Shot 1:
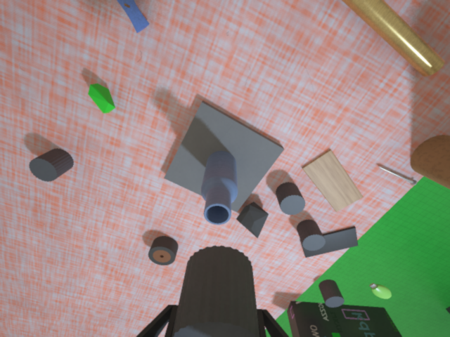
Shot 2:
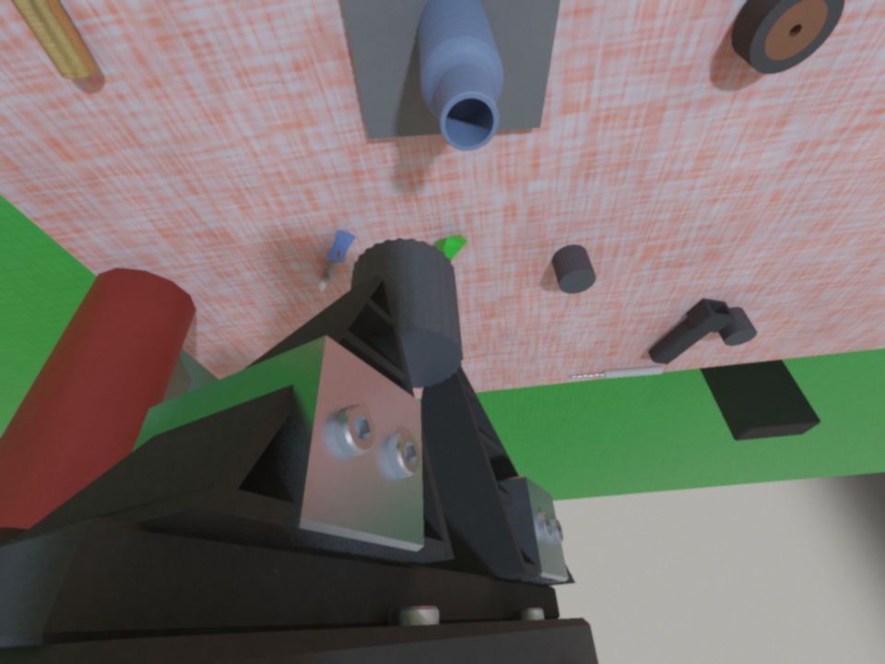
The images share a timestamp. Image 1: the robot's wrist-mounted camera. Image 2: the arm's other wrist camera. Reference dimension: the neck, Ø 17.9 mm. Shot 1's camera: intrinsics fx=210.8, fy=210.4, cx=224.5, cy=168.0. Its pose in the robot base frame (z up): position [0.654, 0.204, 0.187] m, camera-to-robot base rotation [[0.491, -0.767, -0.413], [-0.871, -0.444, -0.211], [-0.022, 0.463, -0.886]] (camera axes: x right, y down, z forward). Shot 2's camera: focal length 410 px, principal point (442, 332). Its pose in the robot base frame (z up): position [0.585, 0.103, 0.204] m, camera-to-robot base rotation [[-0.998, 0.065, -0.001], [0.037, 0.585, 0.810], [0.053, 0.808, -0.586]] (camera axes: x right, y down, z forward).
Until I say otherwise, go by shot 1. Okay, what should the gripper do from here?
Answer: Shift the held lid 2.7 mm left and 21.3 mm to the far side. Then push it straight on.
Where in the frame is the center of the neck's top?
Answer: (217, 214)
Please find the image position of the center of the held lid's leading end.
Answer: (219, 268)
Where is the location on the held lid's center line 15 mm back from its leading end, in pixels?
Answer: (217, 312)
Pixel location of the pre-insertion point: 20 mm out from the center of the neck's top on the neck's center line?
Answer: (215, 238)
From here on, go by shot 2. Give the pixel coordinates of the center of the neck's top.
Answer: (469, 123)
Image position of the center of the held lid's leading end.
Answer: (404, 277)
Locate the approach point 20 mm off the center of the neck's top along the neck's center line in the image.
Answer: (476, 161)
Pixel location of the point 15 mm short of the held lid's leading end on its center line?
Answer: (404, 328)
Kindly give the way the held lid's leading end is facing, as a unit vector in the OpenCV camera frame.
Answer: [-0.05, -0.81, 0.59]
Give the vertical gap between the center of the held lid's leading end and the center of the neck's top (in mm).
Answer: 55.1
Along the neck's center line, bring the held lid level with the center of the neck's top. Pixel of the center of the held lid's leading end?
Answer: (404, 149)
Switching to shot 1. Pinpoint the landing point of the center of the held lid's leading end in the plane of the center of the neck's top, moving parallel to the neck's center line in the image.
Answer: (223, 187)
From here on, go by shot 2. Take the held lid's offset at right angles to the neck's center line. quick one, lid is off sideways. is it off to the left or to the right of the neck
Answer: to the left
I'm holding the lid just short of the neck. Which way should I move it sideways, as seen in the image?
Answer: Right.
